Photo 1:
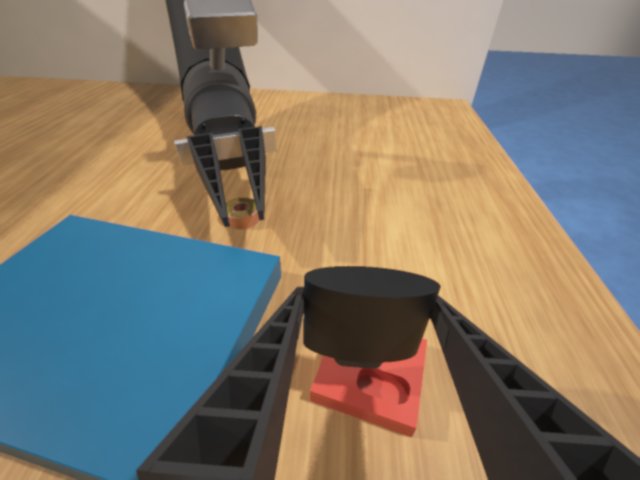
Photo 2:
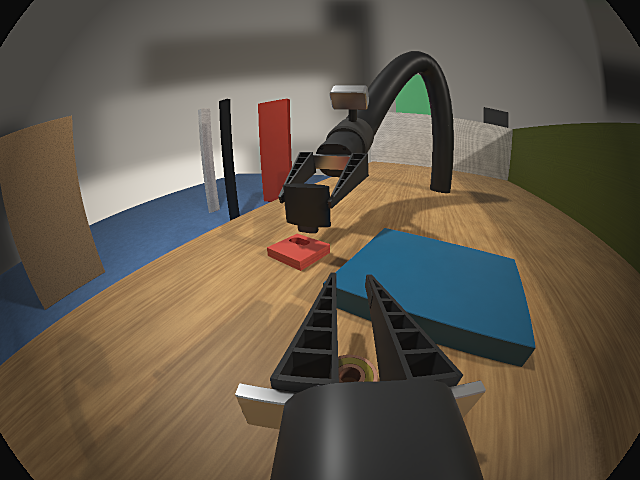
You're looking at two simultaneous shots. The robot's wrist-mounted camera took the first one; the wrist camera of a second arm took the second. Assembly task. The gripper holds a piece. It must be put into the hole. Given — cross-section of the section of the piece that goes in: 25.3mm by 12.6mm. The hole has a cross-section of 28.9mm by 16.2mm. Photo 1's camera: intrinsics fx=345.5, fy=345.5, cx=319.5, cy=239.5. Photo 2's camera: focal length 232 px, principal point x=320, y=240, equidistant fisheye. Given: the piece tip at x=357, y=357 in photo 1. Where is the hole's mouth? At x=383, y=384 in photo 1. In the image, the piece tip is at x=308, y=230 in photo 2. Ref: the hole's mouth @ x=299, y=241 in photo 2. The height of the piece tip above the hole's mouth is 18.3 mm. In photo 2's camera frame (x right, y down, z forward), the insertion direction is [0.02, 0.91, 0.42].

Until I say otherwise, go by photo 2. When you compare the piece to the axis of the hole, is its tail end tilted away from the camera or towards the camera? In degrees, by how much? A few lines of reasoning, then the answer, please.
If it were straight, the piece would be seen about 68° from end-on
It's seen about 66° from end-on
Its tail end leans 68 - 66 = 2° towards the camera, so its leading end points away from the camera
Final answer: Towards, 2 deg
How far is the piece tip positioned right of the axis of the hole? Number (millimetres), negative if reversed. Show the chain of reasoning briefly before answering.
Leading end at x=308, y=230, hole at x=299, y=241
Gap along the axis ≈ 18.3 mm
Pushed straight in, it lands at x=308, y=244
Its miss has a component of 9.3 px right
Scale that way ≈ 0.8 px/mm
Offset = 9.3 / 0.8 = 11.6 mm
Final answer: 11.6
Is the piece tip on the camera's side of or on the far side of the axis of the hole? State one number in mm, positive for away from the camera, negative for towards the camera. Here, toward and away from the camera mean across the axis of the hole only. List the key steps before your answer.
Photo 2: leading end at x=308, y=230, hole at x=299, y=241
Photo 1: leading end at x=357, y=357, hole at x=383, y=384
Let g be the gap along the axis, d the offset away from photo 2's camera, and s the offset to the right in photo 2
s ≈ 11.6 mm
In photo 2 it looks 11.9 mm out along the axis: 0.91 g + 0.42 d - 0.01 s = 11.9
In photo 1 it looks 8.0 mm out along the axis: 0.49 g - 0.59 d - 0.64 s = 8.0
Solving: g = 18.3 mm, d = -11.0 mm
Final answer: -11.0
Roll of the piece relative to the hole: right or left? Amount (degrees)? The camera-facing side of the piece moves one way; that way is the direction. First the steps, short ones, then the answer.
Across its leading end, its midline runs from x=299, y=229 to x=317, y=232
Matched to the hole, that would run from x=301, y=228 to x=316, y=233
So it's rolled about 15° right
Final answer: Right, 15 deg
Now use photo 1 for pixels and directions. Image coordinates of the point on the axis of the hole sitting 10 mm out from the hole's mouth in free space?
x=386, y=375
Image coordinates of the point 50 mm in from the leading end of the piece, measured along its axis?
x=370, y=289
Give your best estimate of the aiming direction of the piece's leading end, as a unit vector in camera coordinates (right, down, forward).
[-0.04, 0.79, 0.61]
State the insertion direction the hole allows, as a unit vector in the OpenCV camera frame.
[-0.03, 0.77, 0.64]
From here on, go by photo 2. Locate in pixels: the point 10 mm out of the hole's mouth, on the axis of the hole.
x=298, y=234
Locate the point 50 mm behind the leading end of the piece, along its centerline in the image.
x=305, y=190
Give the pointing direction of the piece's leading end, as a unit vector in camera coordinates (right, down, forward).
[0.05, 0.89, 0.45]
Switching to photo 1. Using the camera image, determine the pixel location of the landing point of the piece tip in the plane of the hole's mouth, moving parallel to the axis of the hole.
x=354, y=375
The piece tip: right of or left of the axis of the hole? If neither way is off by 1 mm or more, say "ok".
Left
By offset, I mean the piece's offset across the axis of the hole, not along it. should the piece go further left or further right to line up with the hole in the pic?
further right
